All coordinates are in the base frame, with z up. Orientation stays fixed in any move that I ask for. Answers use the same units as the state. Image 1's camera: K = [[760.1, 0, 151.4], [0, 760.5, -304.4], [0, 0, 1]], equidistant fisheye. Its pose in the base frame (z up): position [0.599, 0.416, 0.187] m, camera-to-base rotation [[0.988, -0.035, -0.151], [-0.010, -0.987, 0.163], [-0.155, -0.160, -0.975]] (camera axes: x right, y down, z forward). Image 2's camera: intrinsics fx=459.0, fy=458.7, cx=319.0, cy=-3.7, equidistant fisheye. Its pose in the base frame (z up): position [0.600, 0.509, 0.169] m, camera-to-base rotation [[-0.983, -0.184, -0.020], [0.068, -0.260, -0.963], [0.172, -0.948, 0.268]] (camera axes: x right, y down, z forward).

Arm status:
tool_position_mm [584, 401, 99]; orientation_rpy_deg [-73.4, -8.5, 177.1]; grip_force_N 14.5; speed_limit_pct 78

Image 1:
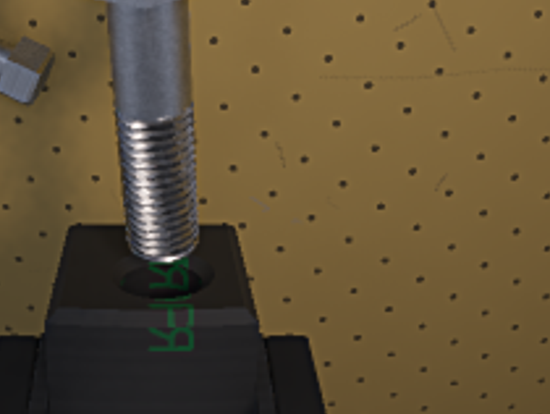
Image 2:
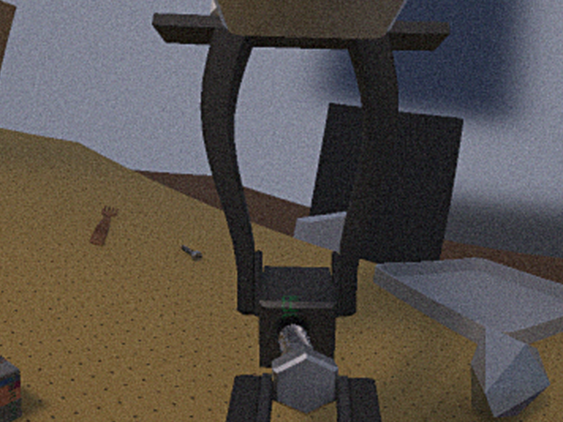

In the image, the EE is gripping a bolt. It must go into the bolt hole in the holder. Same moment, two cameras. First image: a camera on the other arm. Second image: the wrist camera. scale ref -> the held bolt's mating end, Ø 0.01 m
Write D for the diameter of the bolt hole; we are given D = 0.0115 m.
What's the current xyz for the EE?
[584, 401, 99]
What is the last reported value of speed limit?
78%
